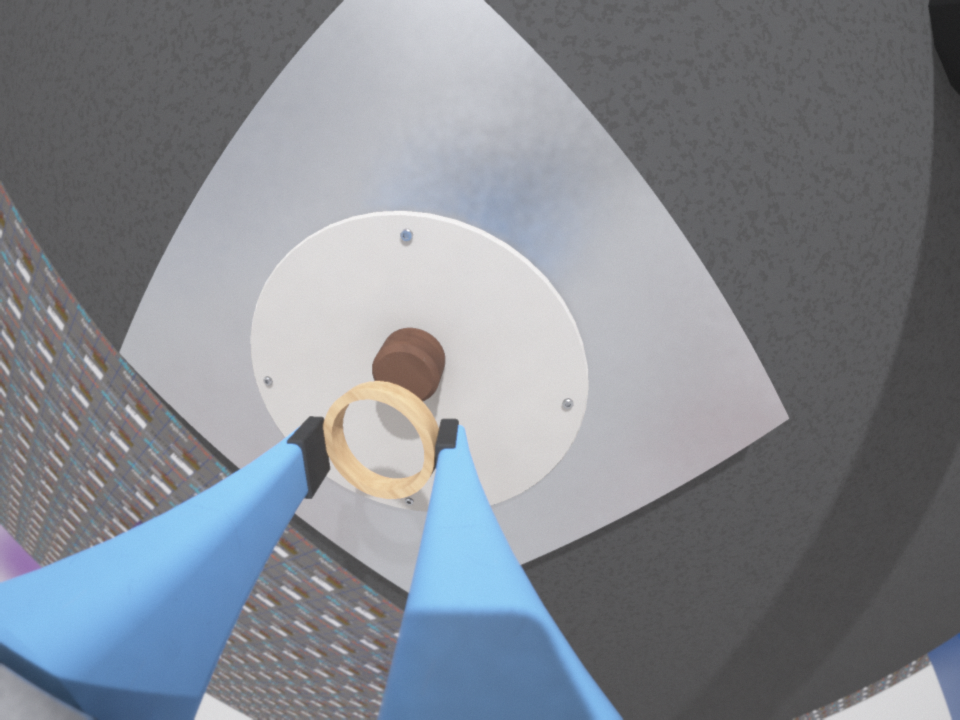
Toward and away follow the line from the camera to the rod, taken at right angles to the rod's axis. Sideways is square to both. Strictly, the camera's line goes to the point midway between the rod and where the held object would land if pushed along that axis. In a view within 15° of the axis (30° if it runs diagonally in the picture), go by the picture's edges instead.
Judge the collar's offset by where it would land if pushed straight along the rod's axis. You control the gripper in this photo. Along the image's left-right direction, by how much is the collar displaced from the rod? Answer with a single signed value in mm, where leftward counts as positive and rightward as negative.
-2.7 mm
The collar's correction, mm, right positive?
-2.7 mm
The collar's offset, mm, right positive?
2.7 mm
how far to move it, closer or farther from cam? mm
closer, 7.1 mm
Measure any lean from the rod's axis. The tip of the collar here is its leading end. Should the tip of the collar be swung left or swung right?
It should be swung left.
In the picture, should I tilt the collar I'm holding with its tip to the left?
Yes
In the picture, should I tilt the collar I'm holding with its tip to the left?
Yes
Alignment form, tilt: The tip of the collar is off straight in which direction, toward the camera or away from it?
The tip is off straight by 8° away from the camera.
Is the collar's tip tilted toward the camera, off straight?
No.
